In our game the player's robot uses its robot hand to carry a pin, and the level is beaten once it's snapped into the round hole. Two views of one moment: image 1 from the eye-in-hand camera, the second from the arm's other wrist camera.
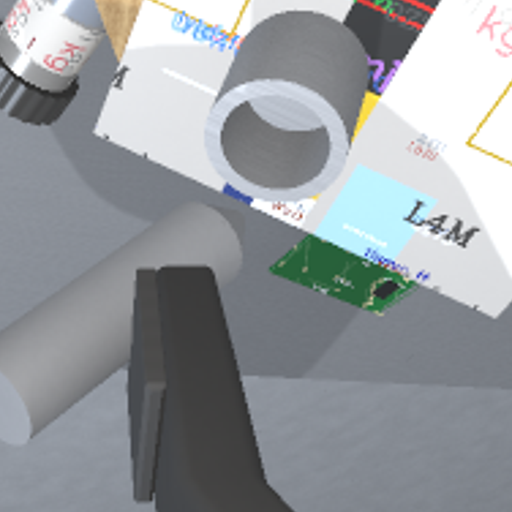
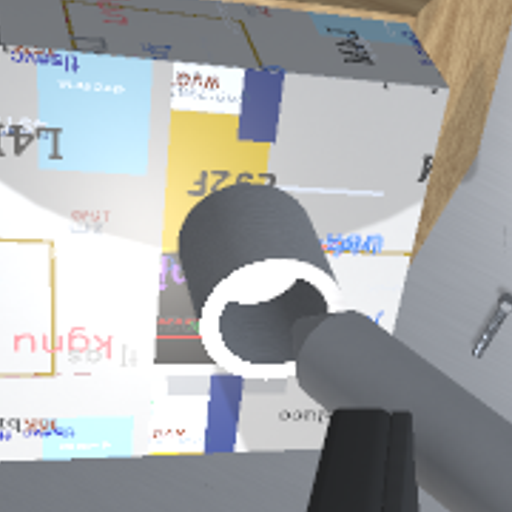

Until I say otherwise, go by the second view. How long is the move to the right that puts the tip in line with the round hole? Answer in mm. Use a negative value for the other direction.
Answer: -2.5
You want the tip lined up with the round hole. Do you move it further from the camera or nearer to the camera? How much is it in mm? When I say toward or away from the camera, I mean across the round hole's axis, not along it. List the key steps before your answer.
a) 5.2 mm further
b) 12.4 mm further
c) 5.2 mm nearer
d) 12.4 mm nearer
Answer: The second view: tip at (299, 326), round hole at (274, 321)
The first view: tip at (238, 218), round hole at (274, 144)
Let g be the gap along the axis, d the offset away from the second view's camera, and s the offset to the right in the second view
s ≈ 2.5 mm
In the second view it looks 1.4 mm out along the axis: 0.62 g + 0.78 d - 0.01 s = 1.4
In the first view it looks 9.7 mm out along the axis: 0.58 g - 0.78 d + 0.23 s = 9.7
Solving: g = 8.8 mm, d = -5.2 mm
So: a
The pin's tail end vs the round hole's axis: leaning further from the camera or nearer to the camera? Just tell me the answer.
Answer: Further
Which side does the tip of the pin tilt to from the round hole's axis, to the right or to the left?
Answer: Left
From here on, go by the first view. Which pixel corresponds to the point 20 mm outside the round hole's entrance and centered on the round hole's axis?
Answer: (237, 244)
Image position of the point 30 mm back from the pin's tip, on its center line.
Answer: (69, 344)
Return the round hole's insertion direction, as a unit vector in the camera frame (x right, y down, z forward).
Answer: [0.34, -0.69, 0.64]
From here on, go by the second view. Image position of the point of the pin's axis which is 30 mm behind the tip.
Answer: (480, 467)
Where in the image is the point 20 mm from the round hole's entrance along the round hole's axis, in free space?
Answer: (313, 430)
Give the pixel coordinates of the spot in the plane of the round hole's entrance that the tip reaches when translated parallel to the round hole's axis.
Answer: (283, 281)
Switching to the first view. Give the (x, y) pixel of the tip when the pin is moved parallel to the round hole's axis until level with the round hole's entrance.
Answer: (253, 177)
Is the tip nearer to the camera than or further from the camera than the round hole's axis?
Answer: Further
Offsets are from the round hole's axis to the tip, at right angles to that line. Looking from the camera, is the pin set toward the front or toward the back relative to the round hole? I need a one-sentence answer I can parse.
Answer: It is set toward the back.
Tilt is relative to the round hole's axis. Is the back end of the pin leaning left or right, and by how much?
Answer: Left, 24°
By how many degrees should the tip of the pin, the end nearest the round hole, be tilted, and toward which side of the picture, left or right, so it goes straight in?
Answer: 24° to the left
